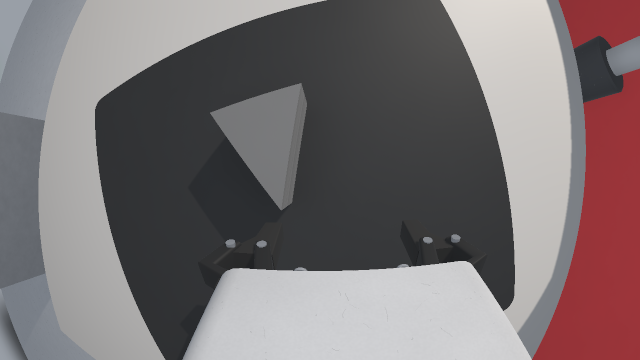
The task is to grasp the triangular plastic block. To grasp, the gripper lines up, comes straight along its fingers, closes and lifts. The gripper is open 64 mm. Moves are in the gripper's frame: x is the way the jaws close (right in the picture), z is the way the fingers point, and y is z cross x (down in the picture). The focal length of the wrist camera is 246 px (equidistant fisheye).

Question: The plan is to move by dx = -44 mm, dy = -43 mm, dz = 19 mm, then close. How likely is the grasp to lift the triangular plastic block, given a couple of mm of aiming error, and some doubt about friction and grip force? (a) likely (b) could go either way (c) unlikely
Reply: b
